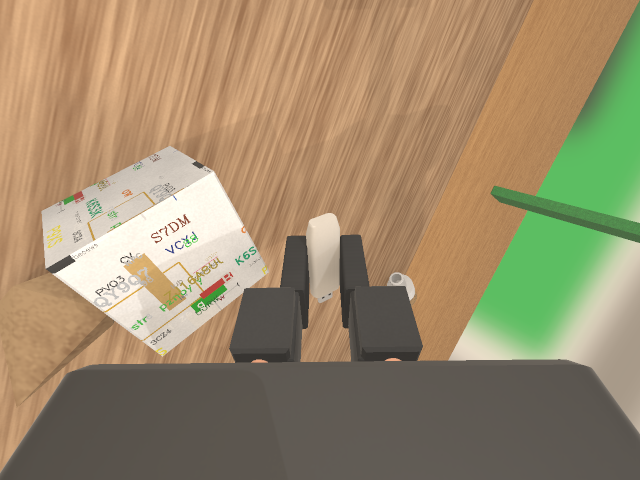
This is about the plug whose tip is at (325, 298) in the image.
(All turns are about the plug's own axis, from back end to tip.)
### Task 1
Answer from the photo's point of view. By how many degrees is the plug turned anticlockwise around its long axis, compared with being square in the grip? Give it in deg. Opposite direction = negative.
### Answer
31
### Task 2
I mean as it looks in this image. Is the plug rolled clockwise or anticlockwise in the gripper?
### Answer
Anticlockwise
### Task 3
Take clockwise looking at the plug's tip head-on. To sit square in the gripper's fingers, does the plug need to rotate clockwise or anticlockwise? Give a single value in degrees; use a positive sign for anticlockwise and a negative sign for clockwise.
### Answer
31
